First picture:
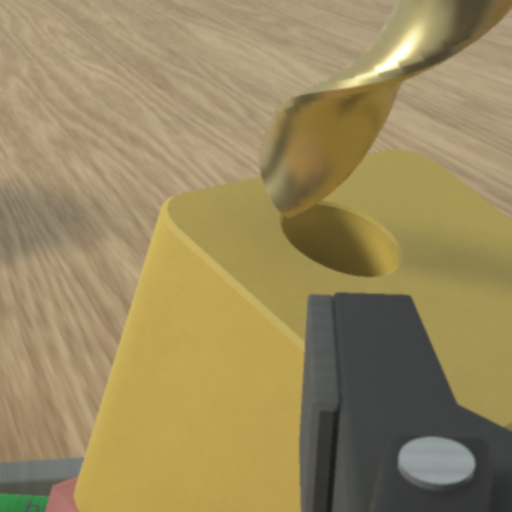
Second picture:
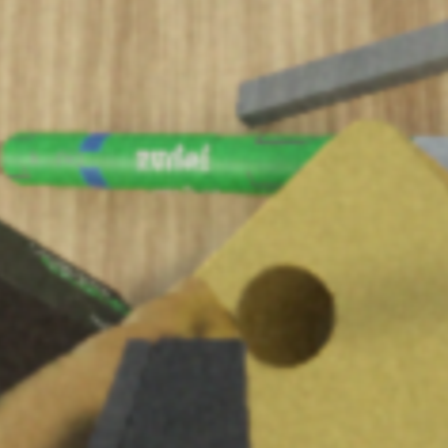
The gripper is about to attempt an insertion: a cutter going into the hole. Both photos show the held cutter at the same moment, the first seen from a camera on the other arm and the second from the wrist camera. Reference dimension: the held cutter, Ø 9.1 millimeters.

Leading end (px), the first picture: [278, 179]
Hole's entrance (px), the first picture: [341, 237]
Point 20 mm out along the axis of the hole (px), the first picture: [414, 56]
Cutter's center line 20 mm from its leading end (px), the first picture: [405, 41]
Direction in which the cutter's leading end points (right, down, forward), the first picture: [-0.57, 0.51, 0.65]
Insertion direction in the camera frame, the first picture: [-0.33, 0.77, 0.55]
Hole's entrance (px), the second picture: [285, 316]
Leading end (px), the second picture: [205, 312]
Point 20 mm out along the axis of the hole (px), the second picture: [212, 292]
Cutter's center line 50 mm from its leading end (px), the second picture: [113, 392]
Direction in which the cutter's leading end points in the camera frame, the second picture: [-0.07, -0.18, 0.98]
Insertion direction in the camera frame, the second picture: [0.20, 0.07, 0.98]
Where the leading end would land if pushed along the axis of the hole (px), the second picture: [221, 317]
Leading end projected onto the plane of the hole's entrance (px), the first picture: [265, 217]

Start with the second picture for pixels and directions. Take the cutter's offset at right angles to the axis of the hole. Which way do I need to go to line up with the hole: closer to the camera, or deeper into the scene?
Closer to the camera.

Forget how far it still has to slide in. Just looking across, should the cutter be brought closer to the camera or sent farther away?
closer

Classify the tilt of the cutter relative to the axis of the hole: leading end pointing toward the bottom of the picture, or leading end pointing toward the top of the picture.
Up

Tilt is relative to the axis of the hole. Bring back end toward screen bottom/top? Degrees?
Toward screen top, 9°

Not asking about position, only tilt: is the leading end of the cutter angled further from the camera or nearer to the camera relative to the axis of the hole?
Further

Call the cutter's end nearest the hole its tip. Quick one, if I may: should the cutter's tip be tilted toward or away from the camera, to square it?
Toward

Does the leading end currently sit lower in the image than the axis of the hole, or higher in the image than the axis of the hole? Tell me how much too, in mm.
Lower, 2 mm

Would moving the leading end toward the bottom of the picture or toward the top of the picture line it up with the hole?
Up
